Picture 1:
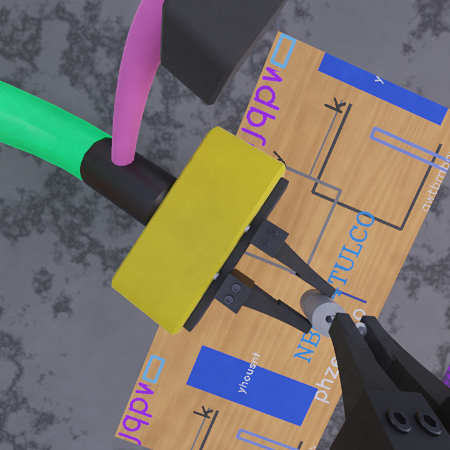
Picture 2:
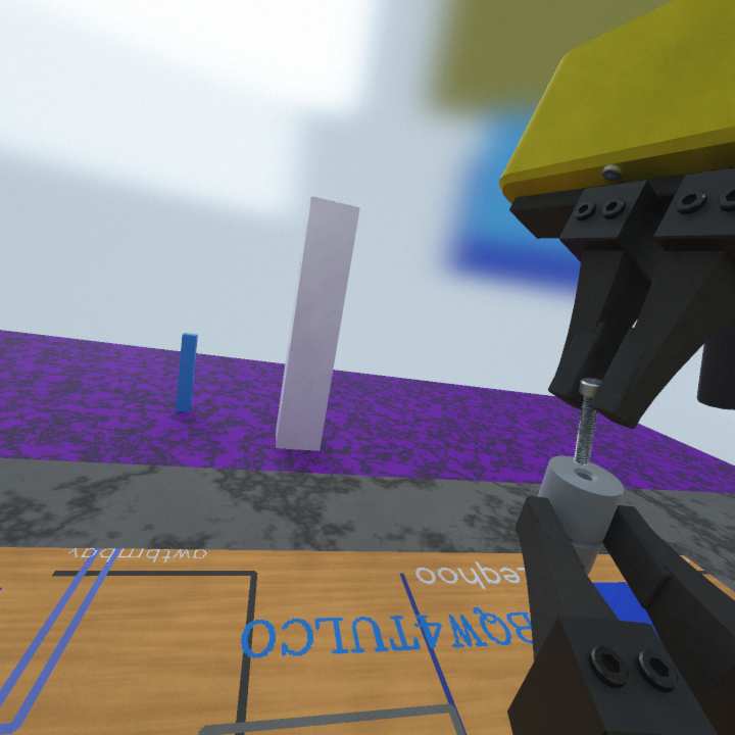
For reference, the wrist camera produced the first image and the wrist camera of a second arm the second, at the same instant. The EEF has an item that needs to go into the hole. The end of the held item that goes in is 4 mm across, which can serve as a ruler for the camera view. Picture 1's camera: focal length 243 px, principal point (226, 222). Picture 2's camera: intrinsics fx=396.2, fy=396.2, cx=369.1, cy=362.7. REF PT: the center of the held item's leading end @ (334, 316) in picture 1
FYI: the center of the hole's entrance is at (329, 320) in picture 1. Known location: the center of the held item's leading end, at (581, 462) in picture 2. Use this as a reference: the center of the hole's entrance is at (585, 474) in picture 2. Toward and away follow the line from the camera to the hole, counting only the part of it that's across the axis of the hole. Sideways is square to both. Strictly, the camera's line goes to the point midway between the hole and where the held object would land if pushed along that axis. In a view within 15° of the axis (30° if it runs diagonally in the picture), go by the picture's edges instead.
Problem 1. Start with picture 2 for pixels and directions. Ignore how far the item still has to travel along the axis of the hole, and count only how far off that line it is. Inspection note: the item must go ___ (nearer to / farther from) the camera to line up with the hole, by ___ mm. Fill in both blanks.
Farther from, 3.5 mm
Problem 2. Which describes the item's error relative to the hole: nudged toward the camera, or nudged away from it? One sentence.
It's nudged toward the camera.
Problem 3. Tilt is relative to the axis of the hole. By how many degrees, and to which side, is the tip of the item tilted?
9° to the right
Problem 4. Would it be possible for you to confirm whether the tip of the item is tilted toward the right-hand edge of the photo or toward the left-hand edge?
It is tilted toward the right-hand edge.
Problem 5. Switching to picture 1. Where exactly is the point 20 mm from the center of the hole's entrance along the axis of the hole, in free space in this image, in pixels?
(345, 337)
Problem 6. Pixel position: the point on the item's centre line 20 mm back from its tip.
(355, 327)
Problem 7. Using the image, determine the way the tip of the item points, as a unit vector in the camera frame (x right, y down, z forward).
[-0.06, 0.13, 0.99]
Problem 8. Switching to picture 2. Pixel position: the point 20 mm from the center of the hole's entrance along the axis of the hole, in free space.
(608, 411)
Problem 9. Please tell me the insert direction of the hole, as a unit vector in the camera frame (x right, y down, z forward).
[-0.15, 0.94, 0.30]
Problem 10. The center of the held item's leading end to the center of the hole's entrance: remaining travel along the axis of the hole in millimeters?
4.5 mm
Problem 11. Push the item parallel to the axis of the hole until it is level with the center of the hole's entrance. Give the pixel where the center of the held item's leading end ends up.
(576, 476)
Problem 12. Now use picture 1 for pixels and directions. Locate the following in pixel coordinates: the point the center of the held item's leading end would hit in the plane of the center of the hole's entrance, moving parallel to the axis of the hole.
(330, 313)
